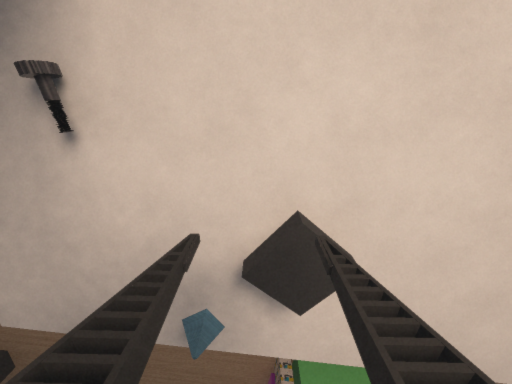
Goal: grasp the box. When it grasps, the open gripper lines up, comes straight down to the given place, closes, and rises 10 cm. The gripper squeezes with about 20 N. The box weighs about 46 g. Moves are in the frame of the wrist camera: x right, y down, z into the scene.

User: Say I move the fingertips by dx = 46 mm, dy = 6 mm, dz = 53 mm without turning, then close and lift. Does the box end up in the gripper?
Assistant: No

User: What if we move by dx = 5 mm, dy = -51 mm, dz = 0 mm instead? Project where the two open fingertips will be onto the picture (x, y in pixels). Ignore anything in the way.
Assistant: (207, 165) and (322, 166)

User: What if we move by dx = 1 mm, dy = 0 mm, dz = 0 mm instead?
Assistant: (201, 237) and (316, 239)

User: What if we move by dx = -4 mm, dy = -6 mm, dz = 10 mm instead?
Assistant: (198, 226) and (306, 228)

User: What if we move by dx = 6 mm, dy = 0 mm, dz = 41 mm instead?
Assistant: (219, 227) and (309, 229)

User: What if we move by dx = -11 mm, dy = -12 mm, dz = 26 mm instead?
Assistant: (196, 216) and (293, 218)

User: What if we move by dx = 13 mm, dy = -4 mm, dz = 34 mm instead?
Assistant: (225, 224) and (318, 226)

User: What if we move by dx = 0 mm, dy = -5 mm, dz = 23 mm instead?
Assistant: (207, 224) and (306, 226)

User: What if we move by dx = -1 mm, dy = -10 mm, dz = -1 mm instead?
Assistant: (199, 223) and (314, 225)
